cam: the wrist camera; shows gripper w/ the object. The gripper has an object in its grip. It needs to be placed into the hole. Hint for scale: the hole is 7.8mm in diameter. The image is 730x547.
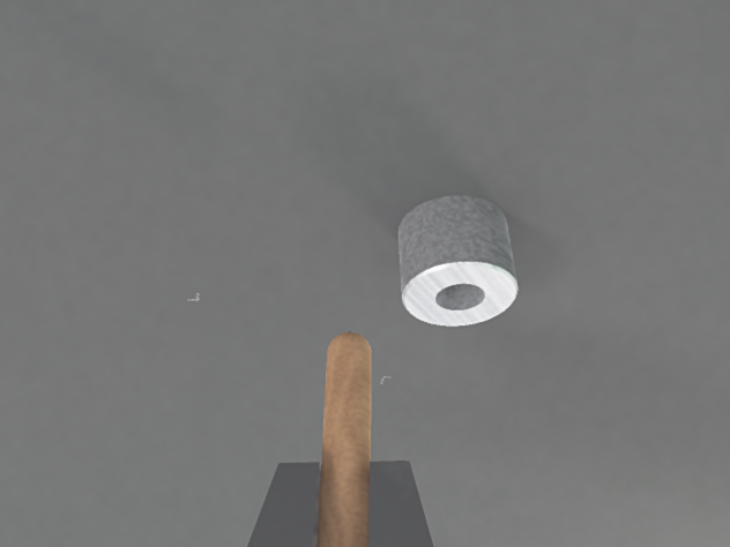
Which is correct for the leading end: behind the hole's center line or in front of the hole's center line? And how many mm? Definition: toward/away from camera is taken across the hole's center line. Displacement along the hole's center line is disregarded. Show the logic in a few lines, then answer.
Leading end at (349, 335), hole at (460, 297)
Gap along the axis ≈ 2.8 mm
Pushed straight in, it lands at (349, 320)
Its miss has a component of 15.6 px away from the viewer
Scale that way ≈ 3.34 px/mm
Offset = 15.6 / 3.34 = 4.7 mm
=> behind, 4.7 mm
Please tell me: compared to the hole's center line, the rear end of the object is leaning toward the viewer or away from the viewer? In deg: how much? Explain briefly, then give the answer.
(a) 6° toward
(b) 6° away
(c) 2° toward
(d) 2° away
If it were straight, the object would be seen about 60° from end-on
It's seen about 58° from end-on
Its rear end leans 60 - 58 = 2° toward the viewer, so its leading end points away from the viewer
=> c
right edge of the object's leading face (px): (359, 335)
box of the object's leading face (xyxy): [340, 330, 359, 340]
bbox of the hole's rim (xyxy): [435, 283, 485, 310]
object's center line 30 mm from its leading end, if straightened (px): (352, 529)
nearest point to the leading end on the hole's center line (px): (462, 313)
